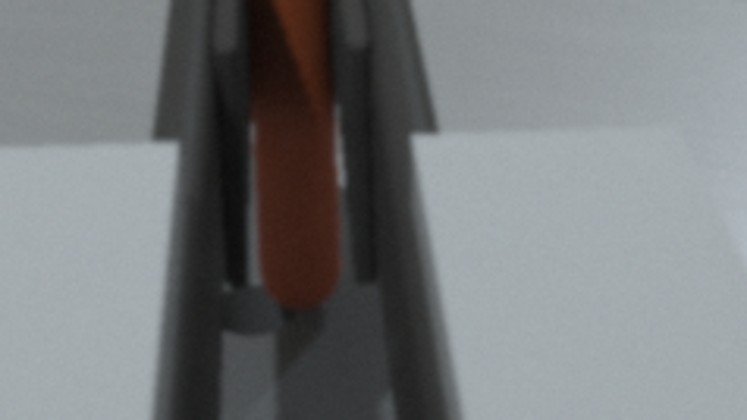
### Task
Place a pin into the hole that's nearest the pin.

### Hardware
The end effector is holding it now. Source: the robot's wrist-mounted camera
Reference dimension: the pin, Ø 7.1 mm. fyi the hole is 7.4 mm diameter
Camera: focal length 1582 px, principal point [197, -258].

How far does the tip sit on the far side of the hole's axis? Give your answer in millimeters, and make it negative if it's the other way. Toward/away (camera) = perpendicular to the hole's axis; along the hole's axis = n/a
0.6
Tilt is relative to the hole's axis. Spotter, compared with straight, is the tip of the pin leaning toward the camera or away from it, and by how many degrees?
Toward the camera, 3°
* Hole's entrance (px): [253, 310]
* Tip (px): [301, 302]
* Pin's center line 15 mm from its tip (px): [295, 141]
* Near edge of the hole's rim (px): [253, 336]
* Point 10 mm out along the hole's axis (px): [247, 206]
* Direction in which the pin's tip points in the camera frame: [0.05, 0.98, 0.20]
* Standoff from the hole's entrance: 0.2 mm
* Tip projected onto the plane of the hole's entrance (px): [301, 304]
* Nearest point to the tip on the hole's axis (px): [252, 308]
